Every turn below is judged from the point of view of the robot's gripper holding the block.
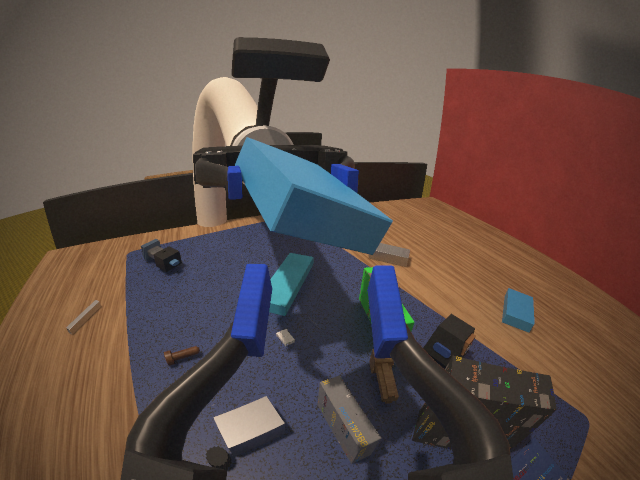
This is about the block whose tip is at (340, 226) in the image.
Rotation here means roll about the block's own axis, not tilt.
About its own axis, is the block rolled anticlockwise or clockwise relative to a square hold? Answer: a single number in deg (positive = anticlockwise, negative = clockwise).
23
